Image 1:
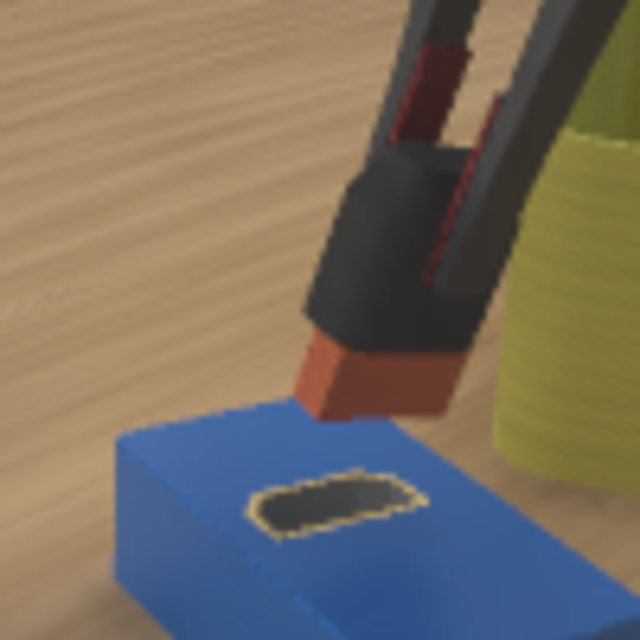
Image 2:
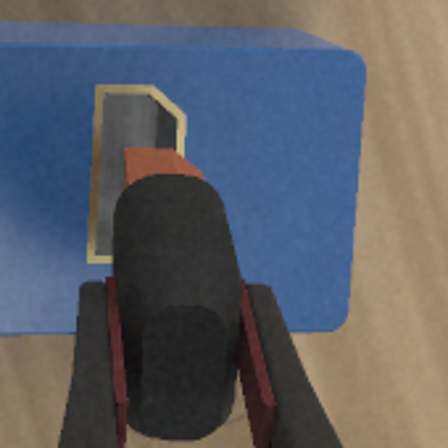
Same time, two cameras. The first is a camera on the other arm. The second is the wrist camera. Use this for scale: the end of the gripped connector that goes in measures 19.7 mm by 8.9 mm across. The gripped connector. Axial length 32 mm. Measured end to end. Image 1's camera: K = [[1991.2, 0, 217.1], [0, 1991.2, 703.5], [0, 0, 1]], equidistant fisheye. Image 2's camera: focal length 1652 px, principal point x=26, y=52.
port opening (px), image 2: x=137, y=174
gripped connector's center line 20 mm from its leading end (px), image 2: x=173, y=312

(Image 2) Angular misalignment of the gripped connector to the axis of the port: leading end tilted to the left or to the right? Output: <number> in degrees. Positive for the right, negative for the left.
10

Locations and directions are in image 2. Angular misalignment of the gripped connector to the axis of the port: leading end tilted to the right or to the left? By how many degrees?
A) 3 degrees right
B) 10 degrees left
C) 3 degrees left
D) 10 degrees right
D
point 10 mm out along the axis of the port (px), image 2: x=157, y=193
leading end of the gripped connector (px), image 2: x=160, y=226

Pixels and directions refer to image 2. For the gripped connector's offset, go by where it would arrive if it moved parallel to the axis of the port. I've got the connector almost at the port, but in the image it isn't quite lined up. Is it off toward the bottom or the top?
bottom

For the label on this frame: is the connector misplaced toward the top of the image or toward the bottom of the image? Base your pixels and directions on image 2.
Bottom
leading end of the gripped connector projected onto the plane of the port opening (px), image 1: x=353, y=496
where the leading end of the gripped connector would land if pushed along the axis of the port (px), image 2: x=134, y=200

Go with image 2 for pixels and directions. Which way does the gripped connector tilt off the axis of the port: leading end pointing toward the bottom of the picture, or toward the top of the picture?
up

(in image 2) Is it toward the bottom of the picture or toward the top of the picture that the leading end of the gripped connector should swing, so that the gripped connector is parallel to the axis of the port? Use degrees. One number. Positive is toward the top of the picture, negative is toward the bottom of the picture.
-11

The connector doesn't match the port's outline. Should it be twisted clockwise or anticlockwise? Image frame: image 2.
clockwise
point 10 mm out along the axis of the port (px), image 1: x=335, y=427
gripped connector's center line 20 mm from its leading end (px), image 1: x=417, y=253
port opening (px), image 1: x=330, y=501
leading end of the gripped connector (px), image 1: x=360, y=401

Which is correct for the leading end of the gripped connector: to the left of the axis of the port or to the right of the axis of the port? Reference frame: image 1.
right
